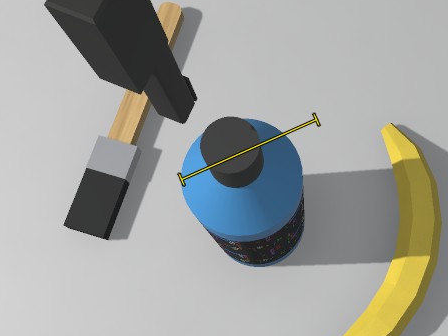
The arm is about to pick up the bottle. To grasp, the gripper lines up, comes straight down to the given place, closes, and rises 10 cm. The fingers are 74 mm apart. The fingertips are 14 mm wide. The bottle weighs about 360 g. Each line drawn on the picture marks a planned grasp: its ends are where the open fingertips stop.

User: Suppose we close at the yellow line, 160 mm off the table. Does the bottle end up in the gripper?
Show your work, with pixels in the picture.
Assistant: Open fingertips: [181, 179] and [316, 119]
Way in: clear.
The fingers overlap it by 22 mm from their tips.
Width at the pads: 28 mm
Once gripped, the pads press on it head-on.
Weight: about 360 g
Center of mass: [250, 198], 2 mm horizontally from the middle of where it's gripped
The pads can hold that.
Answer: Yes.
